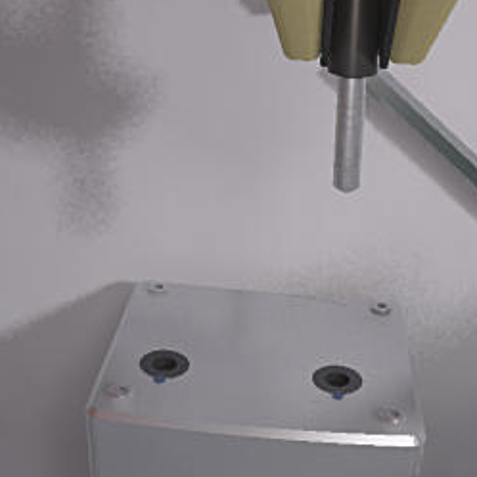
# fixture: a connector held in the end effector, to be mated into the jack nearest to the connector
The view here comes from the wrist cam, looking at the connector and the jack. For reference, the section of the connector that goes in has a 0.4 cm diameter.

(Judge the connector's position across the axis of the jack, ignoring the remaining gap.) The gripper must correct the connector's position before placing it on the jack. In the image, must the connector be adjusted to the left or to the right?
To the right
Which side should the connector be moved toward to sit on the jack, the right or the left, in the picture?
right
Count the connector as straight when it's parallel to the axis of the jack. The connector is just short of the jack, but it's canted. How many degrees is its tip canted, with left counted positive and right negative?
-2°
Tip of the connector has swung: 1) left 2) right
2
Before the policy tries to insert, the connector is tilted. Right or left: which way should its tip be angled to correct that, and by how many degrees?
Left, 2 degrees
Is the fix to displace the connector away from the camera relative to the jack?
Yes
